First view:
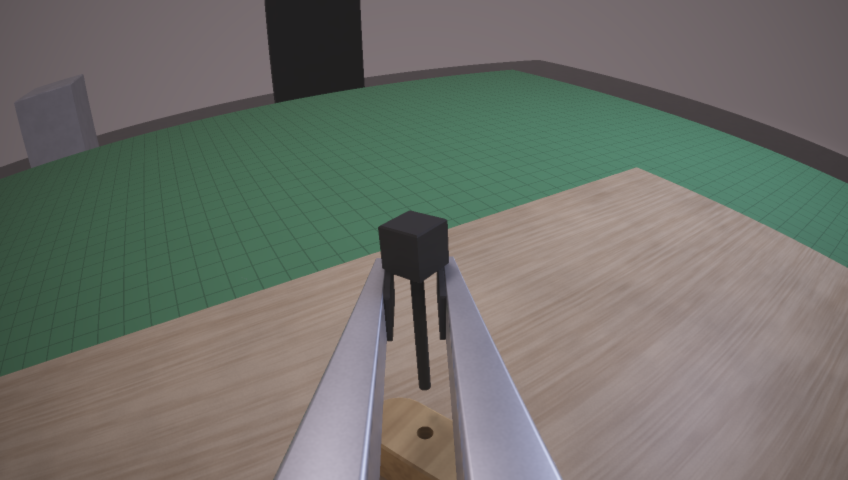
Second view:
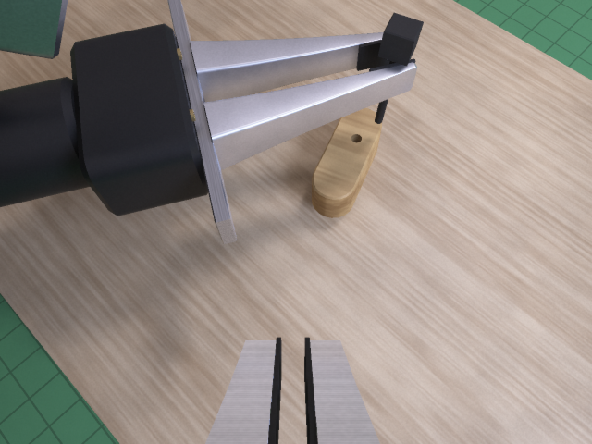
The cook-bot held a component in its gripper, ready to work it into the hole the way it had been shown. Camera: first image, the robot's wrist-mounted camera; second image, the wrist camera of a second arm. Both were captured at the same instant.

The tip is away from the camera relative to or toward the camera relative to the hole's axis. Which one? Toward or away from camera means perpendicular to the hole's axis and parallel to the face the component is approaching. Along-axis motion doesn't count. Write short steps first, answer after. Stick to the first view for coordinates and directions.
The first view: tip at [424, 387], hole at [425, 432]
The second view: tip at [378, 121], hole at [356, 138]
Let g be the gap along the axis, d the offset away from the first view's camera, and s the offset to the right in the first view
s ≈ 0.4 mm
In the first view it looks 15.5 mm out along the axis: 0.6 g + 0.8 d = 15.5
In the second view it looks 10.1 mm across the axis (right is positive): 0.92 d + 0.4 s = 10.1
Solving: g = 11.4 mm, d = 10.8 mm
Answer: away
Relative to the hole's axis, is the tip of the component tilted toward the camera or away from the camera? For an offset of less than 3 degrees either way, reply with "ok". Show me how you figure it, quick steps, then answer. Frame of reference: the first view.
If it were straight, the component would be seen about 42° from end-on
It's seen about 47° from end-on
Its rear end leans 47 - 42 = 5° away from the camera, so its tip points toward the camera
Answer: toward
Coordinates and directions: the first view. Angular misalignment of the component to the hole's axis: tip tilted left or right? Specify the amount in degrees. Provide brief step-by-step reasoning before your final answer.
Tip at [424, 387]
50 mm back along its center line: [415, 255]
If it were straight, that would be at [421, 262]
The difference has a component of 6.3 px left
At about 3.62 px/mm, that's 6.3 / 3.62 = 1.7 mm
Its rear end leans asin(1.7 / 50) = 2° that way, so its tip points right
Answer: 2 degrees right
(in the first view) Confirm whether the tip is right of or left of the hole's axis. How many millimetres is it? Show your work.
Tip at [424, 387], hole at [425, 432]
Gap along the axis ≈ 11.4 mm
Pushed straight in, it lands at [425, 408]
Its miss has a component of 1.2 px right
Scale that way ≈ 2.91 px/mm
Offset = 1.2 / 2.91 = 0.4 mm
Answer: 0.4 mm right
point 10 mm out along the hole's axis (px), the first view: [424, 414]
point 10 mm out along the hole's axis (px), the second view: [357, 127]
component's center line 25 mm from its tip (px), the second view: [387, 86]
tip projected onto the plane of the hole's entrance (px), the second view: [375, 134]
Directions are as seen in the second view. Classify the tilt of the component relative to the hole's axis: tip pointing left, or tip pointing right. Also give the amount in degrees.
3 degrees left
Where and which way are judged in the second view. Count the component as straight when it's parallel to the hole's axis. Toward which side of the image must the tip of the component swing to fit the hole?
Right
